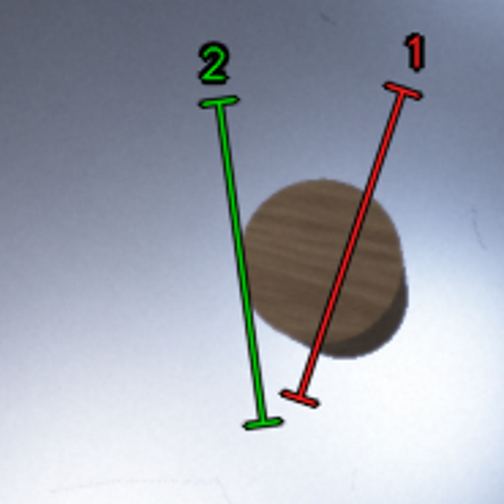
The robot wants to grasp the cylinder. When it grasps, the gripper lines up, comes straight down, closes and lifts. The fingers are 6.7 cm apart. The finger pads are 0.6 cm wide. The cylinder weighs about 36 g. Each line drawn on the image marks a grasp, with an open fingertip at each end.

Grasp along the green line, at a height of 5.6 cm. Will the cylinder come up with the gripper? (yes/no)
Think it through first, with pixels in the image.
Open fingertips: (219, 102) and (263, 423)
Way in: clear.
The fingers overlap it by 2.5 cm from their tips.
They only catch its edge, so the first finger pushes it aside.
Answer: no
